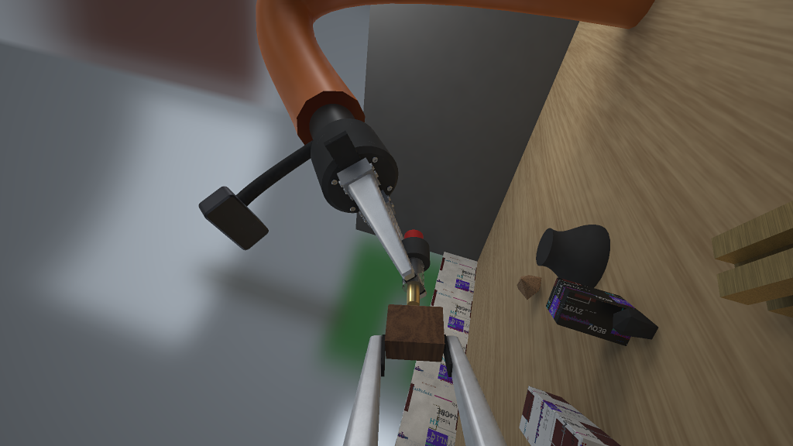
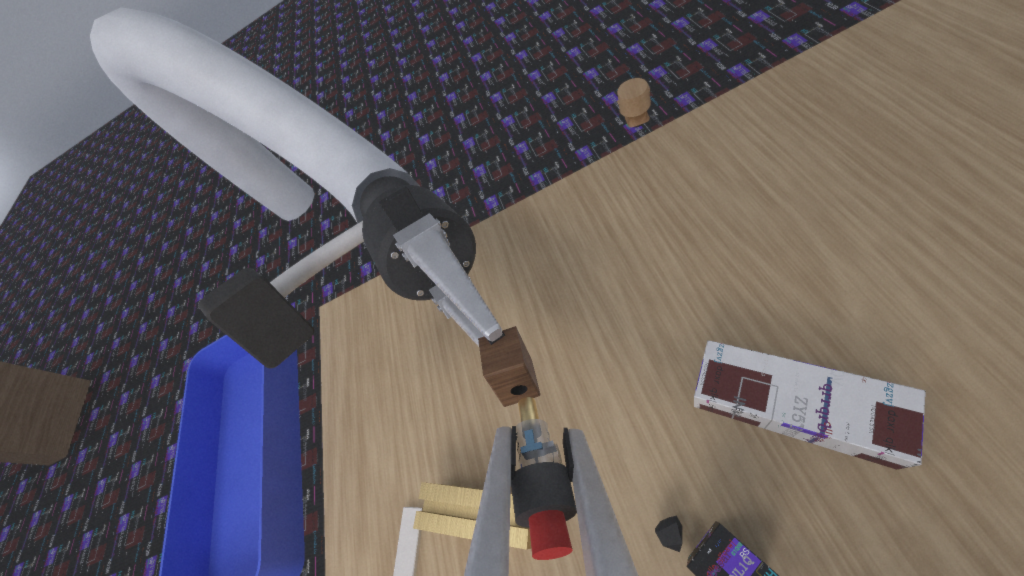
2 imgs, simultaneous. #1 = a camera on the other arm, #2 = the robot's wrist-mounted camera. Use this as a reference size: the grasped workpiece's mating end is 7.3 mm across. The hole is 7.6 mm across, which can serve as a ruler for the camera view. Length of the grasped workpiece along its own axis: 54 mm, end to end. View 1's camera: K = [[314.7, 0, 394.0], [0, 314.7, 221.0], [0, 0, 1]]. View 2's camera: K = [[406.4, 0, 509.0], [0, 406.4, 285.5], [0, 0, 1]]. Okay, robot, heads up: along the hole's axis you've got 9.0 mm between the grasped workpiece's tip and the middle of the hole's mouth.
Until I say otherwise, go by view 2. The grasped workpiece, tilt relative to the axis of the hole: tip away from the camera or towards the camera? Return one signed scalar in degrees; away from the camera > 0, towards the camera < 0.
1

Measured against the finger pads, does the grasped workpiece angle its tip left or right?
Left

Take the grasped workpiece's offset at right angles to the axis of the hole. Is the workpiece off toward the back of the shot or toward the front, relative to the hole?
Toward the front

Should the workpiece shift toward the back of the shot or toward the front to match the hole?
Toward the back

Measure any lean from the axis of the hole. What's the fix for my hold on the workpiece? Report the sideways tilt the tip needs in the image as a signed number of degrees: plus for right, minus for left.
-2°

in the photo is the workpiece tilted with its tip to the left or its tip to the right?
right

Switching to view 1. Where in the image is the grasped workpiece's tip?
(413, 304)

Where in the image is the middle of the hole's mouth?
(421, 316)

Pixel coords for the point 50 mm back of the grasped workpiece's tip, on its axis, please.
(413, 240)

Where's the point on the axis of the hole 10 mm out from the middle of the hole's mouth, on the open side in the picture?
(421, 300)

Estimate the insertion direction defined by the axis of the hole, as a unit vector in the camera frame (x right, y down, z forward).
[-0.07, 0.65, -0.76]

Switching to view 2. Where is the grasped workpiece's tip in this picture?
(526, 401)

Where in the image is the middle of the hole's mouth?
(519, 390)

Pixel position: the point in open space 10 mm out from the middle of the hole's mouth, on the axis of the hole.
(523, 410)

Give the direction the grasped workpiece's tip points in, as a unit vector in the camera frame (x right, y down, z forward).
[-0.12, -0.67, 0.73]

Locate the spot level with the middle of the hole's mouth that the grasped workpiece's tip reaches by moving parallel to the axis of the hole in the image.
(522, 383)

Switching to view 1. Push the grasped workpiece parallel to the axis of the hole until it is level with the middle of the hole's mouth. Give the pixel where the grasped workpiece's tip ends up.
(412, 318)
